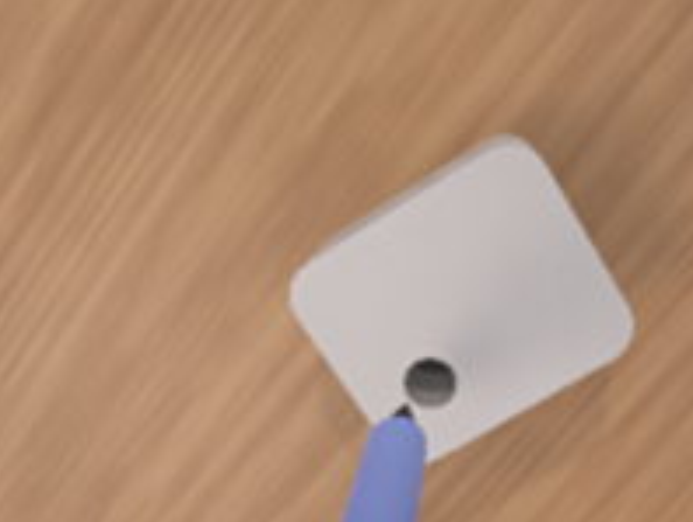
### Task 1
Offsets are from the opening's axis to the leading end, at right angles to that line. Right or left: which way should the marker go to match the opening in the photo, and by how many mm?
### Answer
Right, 5.5 mm
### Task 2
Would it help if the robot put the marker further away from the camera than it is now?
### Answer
No
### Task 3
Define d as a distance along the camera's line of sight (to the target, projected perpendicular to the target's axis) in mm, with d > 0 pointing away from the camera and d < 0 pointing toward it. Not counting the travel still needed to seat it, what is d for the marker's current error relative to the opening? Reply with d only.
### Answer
5.0
